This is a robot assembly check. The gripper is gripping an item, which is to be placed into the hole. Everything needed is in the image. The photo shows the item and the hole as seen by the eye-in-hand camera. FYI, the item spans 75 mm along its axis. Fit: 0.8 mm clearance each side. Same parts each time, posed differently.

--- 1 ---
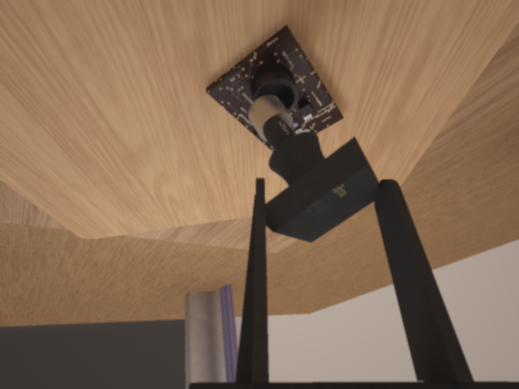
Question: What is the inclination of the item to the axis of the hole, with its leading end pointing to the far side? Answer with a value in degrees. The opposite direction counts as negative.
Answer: -5
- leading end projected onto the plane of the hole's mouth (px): [262, 103]

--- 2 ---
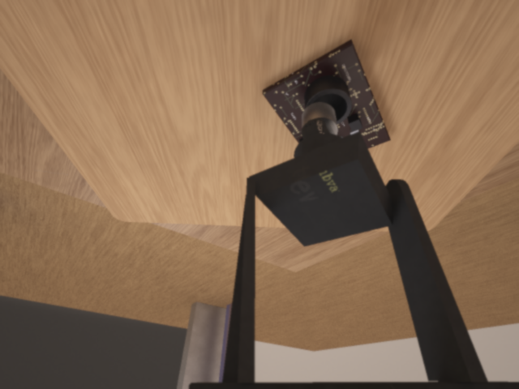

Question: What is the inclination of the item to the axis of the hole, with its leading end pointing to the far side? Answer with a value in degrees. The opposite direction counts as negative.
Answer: 5

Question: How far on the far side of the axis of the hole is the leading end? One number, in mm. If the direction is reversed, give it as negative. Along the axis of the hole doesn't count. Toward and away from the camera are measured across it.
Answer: 2.4
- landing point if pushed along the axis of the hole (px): [318, 115]

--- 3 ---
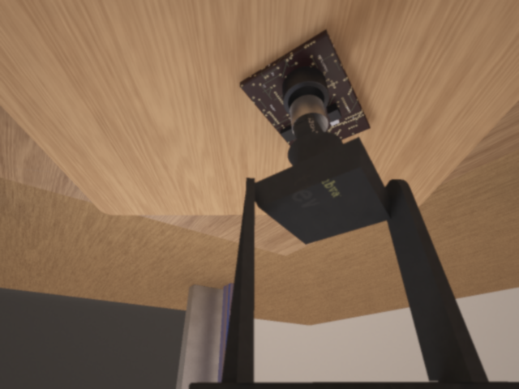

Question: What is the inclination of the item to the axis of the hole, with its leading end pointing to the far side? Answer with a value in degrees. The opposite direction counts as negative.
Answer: 2

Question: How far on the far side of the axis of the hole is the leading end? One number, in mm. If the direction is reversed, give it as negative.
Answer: 2.1
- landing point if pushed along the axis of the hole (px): [305, 104]

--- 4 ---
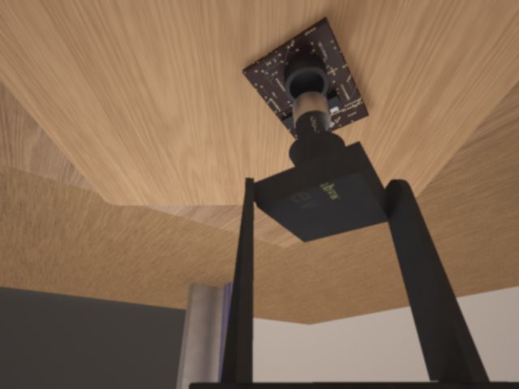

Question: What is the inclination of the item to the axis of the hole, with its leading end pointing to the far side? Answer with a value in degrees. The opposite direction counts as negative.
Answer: 0

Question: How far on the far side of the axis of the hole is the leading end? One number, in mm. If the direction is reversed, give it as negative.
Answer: 0.0
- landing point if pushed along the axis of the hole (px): [306, 87]

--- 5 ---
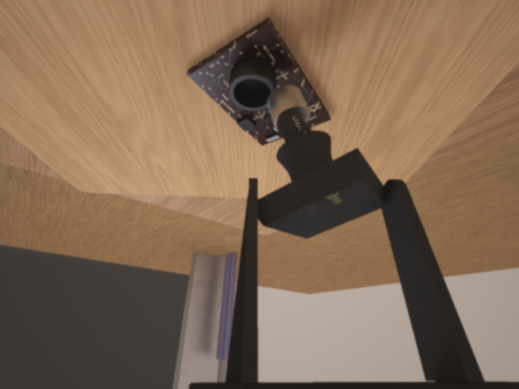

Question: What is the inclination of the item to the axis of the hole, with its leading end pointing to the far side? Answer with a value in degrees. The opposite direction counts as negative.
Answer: -1

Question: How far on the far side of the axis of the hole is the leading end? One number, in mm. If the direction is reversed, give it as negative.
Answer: -0.4
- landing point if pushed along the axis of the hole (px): [283, 94]

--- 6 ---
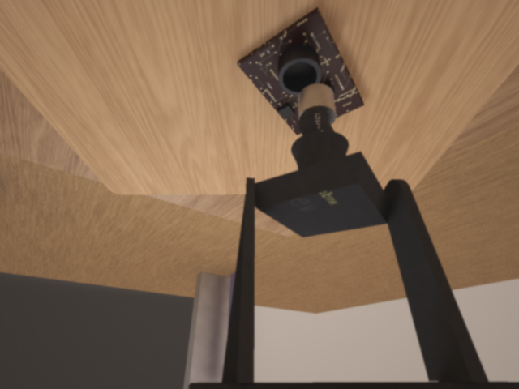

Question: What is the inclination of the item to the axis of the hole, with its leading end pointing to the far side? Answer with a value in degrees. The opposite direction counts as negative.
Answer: -4

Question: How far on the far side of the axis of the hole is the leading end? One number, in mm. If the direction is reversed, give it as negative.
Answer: -3.9
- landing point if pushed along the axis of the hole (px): [311, 70]
